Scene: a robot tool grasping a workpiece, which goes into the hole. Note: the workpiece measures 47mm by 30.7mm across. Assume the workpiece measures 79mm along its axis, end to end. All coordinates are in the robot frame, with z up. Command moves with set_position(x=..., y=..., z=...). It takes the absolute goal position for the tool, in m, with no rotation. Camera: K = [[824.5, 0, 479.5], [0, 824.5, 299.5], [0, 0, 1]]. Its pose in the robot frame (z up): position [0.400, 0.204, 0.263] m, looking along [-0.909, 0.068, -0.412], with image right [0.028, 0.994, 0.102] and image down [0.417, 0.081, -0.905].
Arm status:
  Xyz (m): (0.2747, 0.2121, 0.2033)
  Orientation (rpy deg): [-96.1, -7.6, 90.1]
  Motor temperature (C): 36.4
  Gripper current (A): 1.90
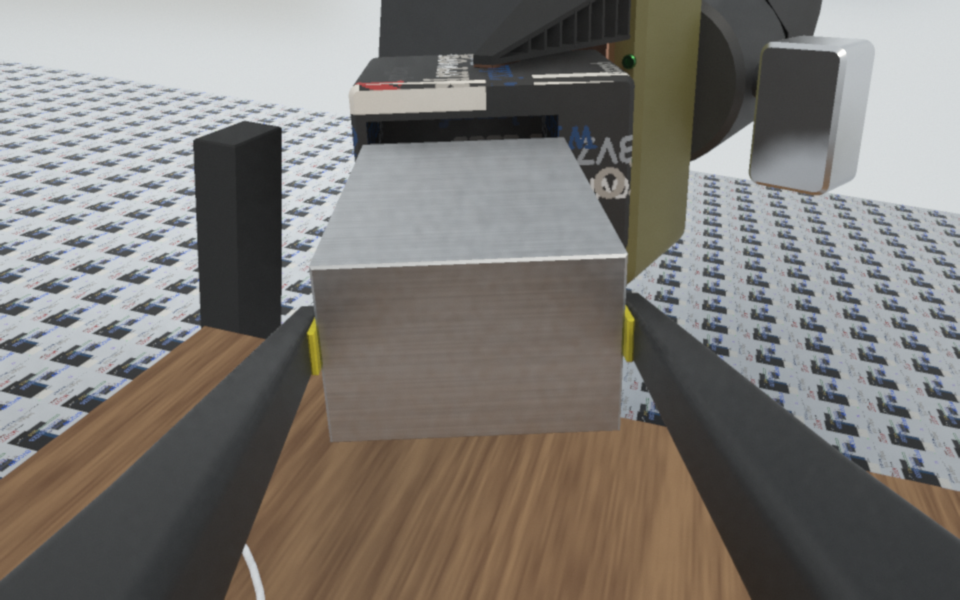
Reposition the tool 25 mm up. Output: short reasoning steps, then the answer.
Now at (0.2747, 0.2121, 0.2033)
Move by (0.0000, 0.0000, 0.0250)
x: 0.2747 + 0.0000 = 0.2747
y: 0.2121 + 0.0000 = 0.2121
z: 0.2033 + 0.0250 = 0.2283
=> set_position(x=0.2747, y=0.2121, z=0.2283)
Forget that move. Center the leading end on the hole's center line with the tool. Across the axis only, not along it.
set_position(x=0.2747, y=0.2120, z=0.2037)
